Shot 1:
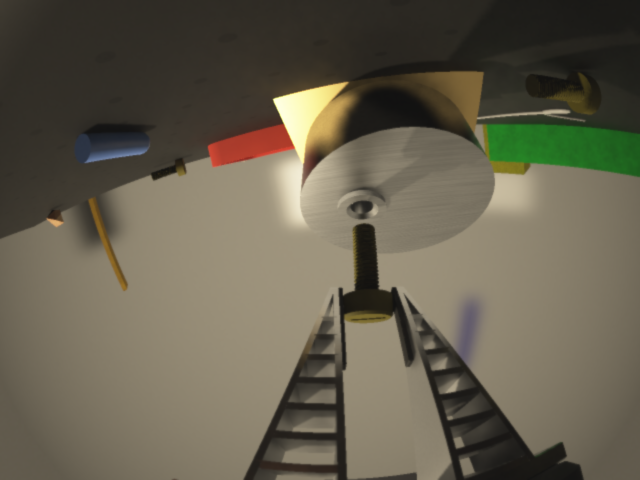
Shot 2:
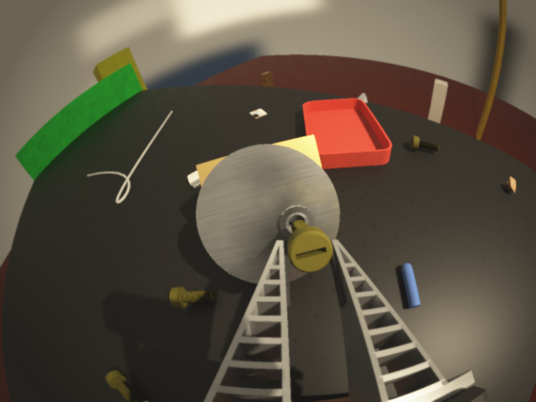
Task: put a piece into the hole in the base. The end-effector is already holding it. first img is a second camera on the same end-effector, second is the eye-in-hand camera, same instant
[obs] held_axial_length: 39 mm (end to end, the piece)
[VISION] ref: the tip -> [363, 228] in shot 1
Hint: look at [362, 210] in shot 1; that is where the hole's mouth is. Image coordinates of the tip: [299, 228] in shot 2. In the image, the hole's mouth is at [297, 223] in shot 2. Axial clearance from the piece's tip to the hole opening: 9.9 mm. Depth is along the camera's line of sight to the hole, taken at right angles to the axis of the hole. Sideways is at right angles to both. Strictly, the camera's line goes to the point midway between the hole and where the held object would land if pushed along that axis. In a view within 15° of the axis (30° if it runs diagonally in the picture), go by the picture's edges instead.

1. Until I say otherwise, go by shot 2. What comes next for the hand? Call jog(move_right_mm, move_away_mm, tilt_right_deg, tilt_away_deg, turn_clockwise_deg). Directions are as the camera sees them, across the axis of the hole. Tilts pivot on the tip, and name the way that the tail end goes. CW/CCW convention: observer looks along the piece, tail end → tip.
jog(-0.1, -0.1, 0, 0, 0)
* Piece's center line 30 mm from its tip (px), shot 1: [367, 295]
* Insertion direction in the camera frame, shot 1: [0.01, -0.87, 0.49]
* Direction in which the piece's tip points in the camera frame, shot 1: [0.02, -0.87, 0.49]
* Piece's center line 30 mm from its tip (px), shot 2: [307, 245]
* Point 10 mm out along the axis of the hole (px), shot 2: [299, 227]
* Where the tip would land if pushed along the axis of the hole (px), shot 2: [297, 223]
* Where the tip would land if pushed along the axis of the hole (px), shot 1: [362, 210]
